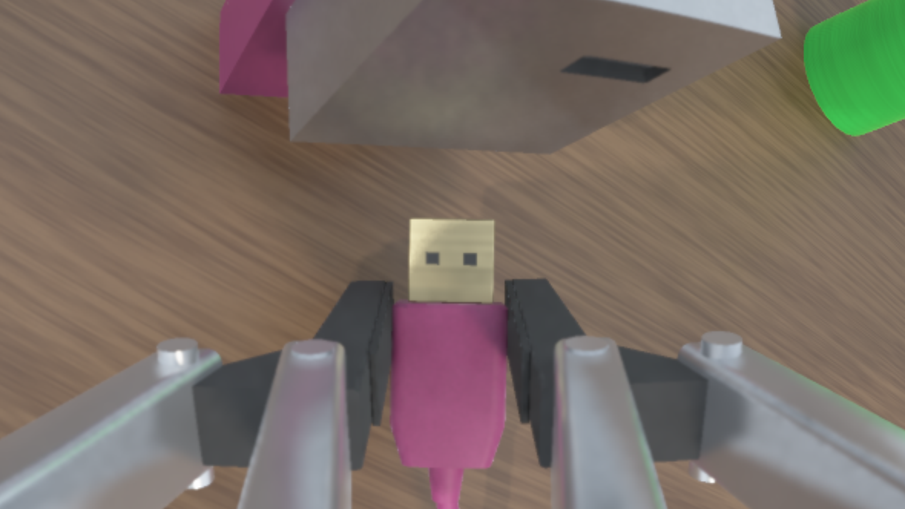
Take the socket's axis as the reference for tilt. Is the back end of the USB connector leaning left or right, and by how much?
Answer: Left, 7°
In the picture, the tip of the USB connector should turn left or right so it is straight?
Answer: left
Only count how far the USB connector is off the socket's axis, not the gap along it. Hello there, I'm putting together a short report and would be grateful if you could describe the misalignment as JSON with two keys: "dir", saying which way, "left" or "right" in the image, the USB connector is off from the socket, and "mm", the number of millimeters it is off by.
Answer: {"dir": "left", "mm": 22}
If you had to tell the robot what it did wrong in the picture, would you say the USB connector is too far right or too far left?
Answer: I'd say it's too far left.
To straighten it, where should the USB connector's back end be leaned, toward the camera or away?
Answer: It should be leaned toward the camera.
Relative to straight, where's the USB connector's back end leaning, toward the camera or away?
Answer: It's leaning away from the camera.
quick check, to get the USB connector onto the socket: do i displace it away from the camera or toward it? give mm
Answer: toward the camera, 31 mm
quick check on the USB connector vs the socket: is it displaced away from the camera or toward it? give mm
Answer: away from the camera, 31 mm
